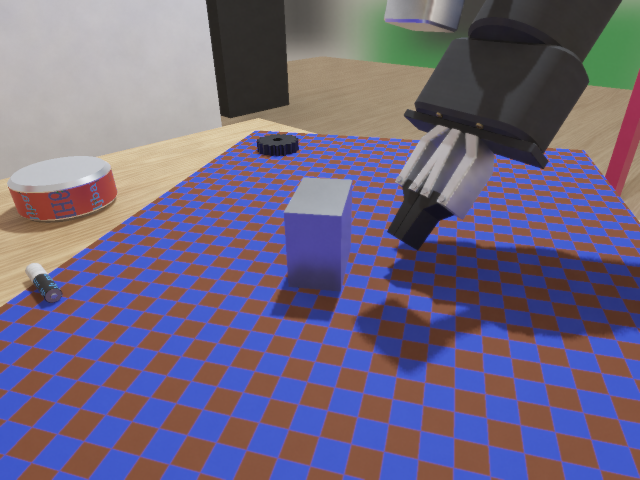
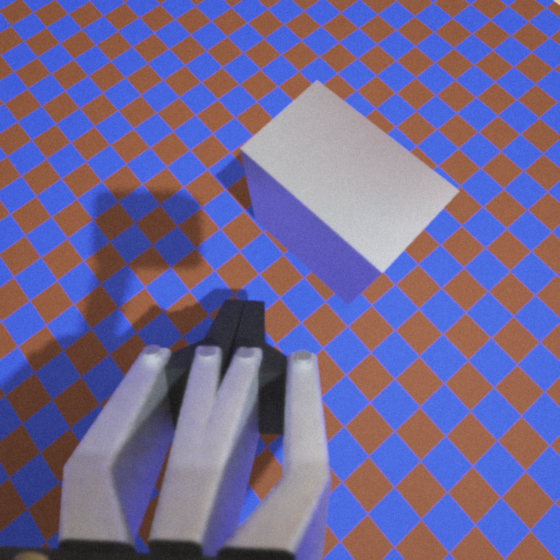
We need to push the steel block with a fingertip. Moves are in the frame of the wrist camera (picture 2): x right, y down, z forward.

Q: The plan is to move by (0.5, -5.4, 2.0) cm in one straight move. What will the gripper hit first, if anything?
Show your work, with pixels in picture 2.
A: Path of the gripper's tip: (245, 326) to (261, 195)
Height above the table: 2.1 cm to 1.5 cm
After 3.6 cm, a finger hits the steel block at (273, 215).
Answer: The steel block

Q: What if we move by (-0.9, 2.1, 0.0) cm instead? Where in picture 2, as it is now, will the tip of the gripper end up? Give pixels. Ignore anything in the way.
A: (220, 382)

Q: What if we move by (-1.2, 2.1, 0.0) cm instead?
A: (213, 381)

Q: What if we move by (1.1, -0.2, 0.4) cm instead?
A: (275, 319)
